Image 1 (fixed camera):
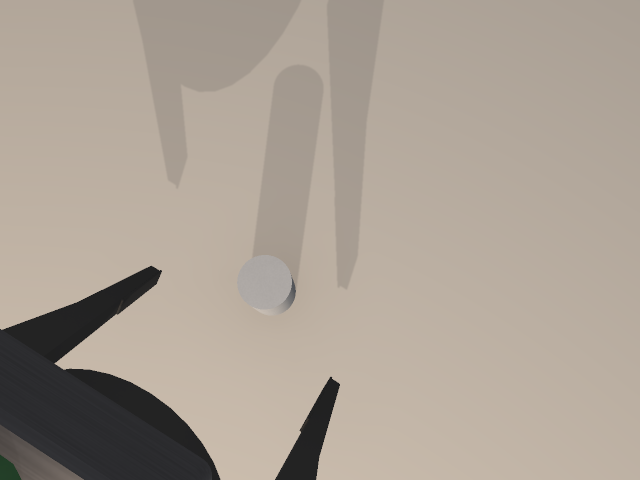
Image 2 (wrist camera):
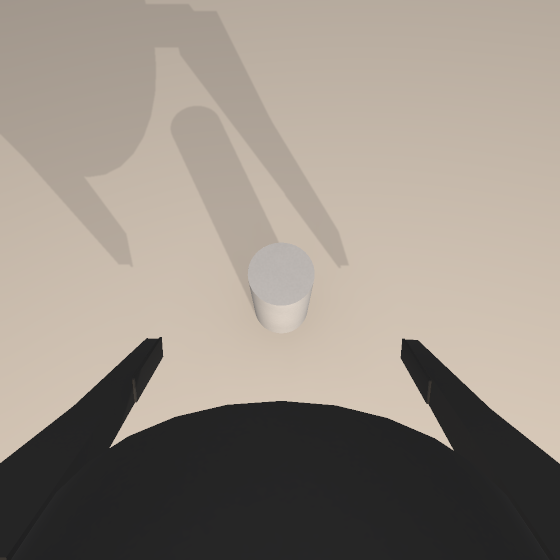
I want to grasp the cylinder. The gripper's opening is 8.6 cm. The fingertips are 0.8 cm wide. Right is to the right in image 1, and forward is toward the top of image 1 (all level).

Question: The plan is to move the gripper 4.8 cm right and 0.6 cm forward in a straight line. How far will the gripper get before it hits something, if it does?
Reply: About 4.1 cm
